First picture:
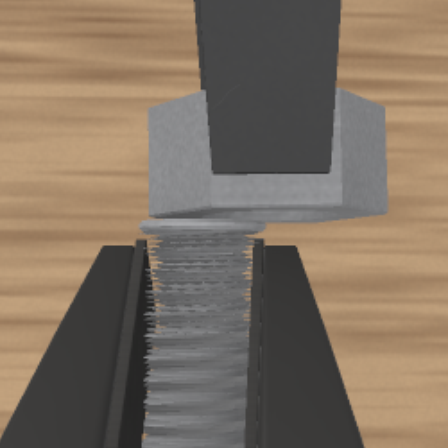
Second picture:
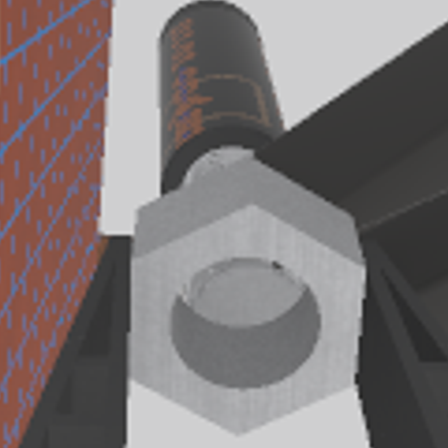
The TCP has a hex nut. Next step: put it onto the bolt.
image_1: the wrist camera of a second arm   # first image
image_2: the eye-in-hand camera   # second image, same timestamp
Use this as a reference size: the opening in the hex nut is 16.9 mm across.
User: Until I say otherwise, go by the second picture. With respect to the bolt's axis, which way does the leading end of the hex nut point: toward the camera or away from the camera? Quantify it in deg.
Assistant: Toward, 1°
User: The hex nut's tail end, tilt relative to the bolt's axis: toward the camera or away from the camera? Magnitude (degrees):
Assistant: Away, 1°
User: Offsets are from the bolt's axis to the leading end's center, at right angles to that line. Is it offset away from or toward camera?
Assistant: Toward
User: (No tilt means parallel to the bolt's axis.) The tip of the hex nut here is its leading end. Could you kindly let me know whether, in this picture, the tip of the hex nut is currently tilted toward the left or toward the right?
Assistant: The tip is tilted toward the right.
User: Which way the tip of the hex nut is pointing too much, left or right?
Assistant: It points too much to the right.
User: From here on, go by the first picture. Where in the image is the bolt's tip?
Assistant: (202, 221)
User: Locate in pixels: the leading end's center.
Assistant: (269, 216)
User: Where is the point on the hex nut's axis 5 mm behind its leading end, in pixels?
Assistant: (269, 175)
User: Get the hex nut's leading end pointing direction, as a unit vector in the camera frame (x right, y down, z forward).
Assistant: [0.02, 0.99, -0.11]
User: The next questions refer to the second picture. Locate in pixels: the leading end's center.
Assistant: (241, 266)
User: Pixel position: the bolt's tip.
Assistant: (249, 323)
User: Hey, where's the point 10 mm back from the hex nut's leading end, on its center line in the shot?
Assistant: (244, 308)
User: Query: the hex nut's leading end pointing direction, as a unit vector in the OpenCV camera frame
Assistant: [-0.02, -0.36, 0.93]
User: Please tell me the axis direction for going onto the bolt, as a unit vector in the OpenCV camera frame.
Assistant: [-0.05, -0.34, 0.94]
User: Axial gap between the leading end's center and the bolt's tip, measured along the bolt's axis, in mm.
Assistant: 0.7 mm
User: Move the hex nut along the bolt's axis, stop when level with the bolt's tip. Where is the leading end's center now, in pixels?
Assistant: (241, 263)
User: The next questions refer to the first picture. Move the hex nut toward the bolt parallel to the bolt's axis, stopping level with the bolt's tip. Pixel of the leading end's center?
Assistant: (269, 221)
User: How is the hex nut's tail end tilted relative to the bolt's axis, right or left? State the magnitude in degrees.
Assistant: Left, 1°
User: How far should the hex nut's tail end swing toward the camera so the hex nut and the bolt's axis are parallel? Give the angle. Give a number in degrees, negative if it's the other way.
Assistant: +2
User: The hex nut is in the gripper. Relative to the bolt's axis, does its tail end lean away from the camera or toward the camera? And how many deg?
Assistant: Away, 2°
